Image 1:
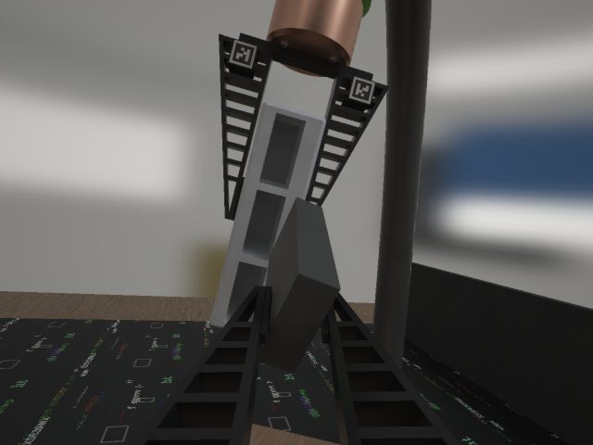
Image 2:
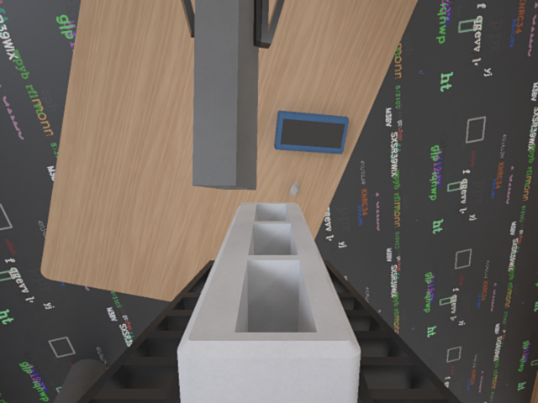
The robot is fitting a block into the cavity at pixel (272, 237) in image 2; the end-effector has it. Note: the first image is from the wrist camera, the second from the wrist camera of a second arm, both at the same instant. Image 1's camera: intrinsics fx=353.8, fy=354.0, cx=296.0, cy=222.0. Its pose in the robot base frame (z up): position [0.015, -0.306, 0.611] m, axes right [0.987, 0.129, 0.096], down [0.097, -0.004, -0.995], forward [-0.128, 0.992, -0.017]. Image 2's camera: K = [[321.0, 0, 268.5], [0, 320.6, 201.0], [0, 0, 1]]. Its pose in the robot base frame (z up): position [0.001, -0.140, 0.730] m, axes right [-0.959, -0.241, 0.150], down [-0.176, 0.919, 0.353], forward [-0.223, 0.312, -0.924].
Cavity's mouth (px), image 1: [263, 226]
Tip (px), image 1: [295, 232]
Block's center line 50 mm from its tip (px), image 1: [295, 274]
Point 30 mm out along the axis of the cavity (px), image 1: [262, 236]
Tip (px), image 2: [228, 188]
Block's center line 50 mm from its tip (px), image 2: [230, 68]
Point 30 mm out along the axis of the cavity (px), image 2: [272, 170]
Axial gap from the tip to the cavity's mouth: 23 mm
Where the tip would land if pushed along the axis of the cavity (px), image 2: [230, 241]
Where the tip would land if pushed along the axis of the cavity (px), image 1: [292, 224]
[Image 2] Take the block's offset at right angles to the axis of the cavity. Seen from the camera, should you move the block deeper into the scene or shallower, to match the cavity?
Deeper
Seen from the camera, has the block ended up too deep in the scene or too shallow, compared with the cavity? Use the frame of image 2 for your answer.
Too shallow
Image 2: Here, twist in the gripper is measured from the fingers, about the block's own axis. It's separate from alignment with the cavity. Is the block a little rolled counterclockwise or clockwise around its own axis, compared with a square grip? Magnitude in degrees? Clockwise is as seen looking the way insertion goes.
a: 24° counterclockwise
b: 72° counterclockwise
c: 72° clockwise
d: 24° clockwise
d
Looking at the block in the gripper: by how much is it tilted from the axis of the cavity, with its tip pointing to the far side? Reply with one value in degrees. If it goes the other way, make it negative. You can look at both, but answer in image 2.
-11
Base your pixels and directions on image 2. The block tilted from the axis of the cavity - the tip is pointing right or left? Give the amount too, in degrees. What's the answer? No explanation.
Left, 2°
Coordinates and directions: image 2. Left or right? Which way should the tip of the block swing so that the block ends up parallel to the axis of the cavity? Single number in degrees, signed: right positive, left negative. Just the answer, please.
2
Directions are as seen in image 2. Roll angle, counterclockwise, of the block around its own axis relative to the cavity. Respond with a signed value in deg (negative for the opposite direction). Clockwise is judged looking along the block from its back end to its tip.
-8
